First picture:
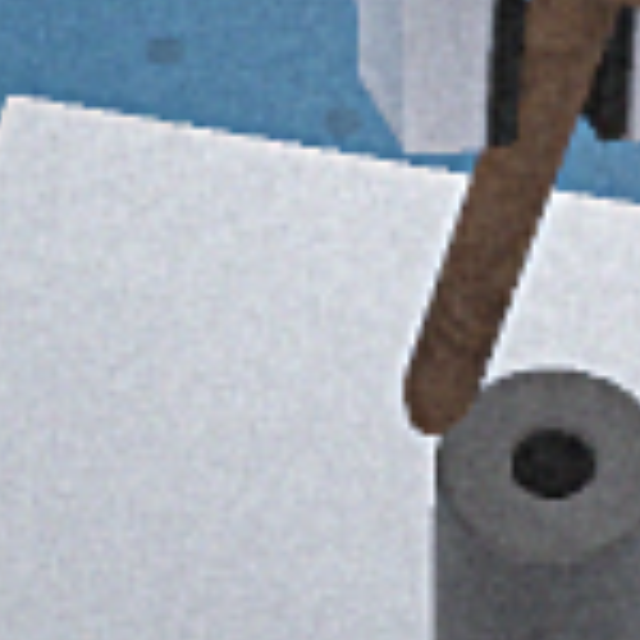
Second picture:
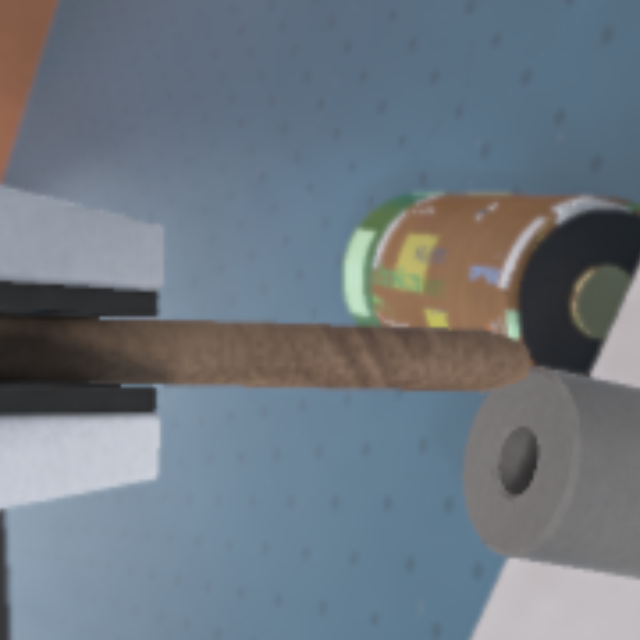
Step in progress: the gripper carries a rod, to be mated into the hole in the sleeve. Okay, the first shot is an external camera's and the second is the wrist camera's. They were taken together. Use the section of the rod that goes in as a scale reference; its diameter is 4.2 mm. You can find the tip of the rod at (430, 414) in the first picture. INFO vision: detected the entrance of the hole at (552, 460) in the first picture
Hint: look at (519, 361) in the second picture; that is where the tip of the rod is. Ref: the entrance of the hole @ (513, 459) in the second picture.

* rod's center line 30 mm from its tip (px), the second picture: (72, 349)

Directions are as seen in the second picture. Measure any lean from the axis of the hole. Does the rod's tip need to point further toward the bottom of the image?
Yes

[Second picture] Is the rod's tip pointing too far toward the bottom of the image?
No
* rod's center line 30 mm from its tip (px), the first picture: (540, 101)
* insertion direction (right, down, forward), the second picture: [0.95, 0.19, 0.23]
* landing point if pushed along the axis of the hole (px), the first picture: (430, 440)
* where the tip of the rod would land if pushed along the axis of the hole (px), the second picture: (552, 368)
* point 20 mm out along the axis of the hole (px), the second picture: (244, 408)
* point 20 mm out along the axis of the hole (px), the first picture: (564, 245)

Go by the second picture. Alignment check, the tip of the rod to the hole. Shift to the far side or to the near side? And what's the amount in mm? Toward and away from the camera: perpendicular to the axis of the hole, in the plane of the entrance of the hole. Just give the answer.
far side, 2.3 mm

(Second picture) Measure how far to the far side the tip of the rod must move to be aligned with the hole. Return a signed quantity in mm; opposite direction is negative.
2.3

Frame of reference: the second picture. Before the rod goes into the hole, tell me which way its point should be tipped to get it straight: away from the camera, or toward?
Away

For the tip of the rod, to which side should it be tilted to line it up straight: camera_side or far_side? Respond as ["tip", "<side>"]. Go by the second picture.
["tip", "far_side"]

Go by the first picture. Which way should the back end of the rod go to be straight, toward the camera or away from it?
Away from the camera, by 2.7°.

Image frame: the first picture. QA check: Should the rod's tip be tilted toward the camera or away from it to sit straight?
The tip should be tilted 2.7° toward the camera.
